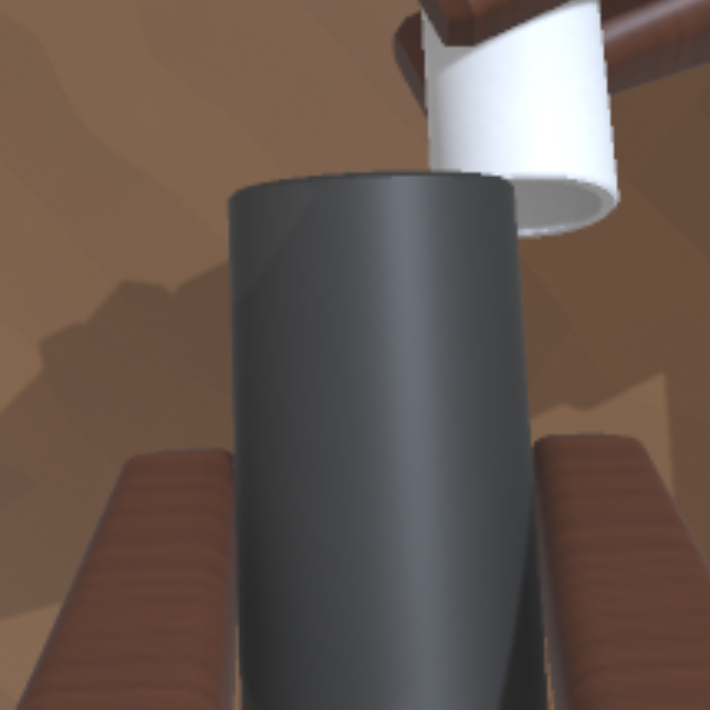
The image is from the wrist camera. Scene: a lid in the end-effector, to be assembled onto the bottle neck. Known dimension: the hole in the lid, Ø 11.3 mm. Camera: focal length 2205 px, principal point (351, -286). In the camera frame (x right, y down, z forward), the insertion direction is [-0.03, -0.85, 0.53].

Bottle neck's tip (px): (525, 208)
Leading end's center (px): (370, 188)
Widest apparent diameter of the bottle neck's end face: 186 px
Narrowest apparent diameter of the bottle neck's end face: 63 px
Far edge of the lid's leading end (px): (376, 204)
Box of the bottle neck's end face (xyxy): [433, 175, 618, 239]
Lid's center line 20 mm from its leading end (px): (390, 616)
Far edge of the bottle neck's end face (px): (525, 238)
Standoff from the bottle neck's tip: 1.8 mm
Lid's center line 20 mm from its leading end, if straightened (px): (388, 610)
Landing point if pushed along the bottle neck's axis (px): (369, 155)
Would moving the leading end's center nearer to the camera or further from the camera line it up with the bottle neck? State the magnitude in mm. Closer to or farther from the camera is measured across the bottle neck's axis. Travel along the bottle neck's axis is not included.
Further, 9.2 mm
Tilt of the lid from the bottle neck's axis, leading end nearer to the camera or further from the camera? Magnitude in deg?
Nearer, 13.4°
